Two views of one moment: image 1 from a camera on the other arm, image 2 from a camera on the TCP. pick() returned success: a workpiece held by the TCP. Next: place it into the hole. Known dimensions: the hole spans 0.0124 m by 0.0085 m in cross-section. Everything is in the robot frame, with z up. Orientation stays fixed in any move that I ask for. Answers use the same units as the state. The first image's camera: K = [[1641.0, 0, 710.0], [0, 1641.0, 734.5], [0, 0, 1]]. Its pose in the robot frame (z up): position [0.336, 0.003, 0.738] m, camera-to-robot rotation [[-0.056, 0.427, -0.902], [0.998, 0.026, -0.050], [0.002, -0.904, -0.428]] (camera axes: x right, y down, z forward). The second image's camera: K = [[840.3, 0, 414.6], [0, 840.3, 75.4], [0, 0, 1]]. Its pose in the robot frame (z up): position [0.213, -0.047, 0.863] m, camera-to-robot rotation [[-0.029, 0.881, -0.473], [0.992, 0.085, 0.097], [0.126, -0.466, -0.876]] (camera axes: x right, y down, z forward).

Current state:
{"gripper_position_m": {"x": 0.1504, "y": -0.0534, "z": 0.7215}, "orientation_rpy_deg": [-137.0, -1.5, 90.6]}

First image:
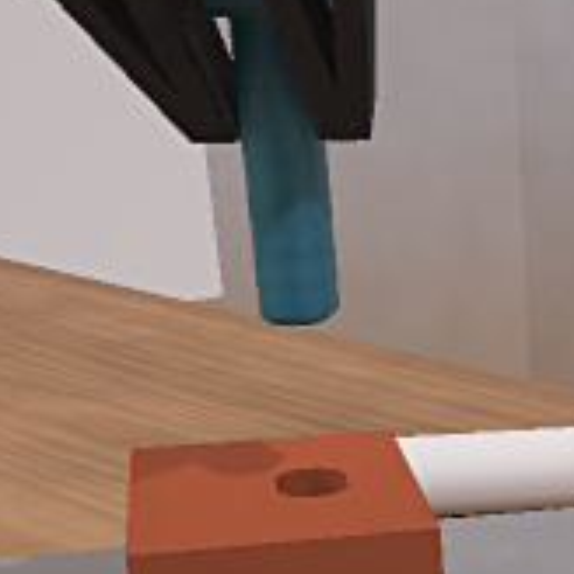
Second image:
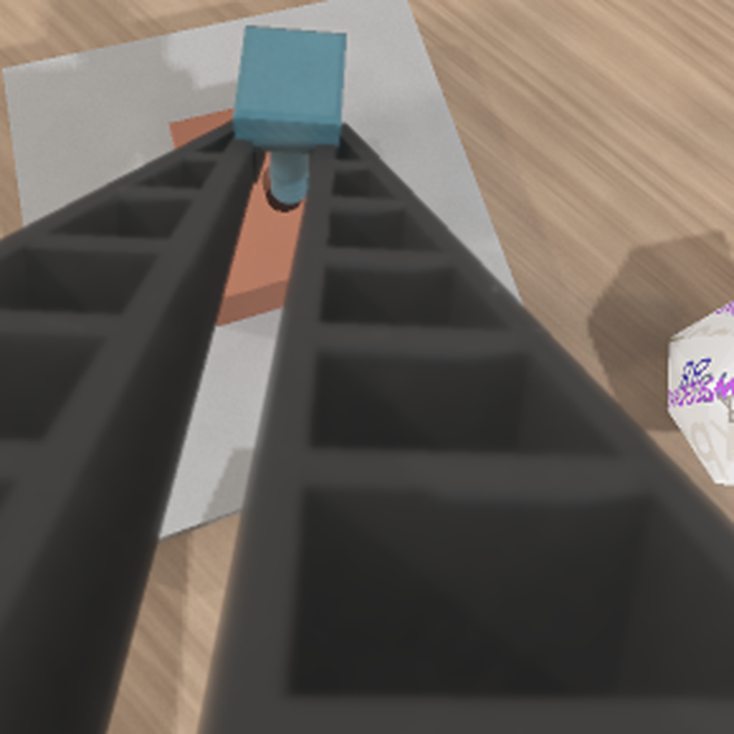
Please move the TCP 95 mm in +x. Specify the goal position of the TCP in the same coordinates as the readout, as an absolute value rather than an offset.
{"x": 0.2454, "y": -0.0534, "z": 0.7215}
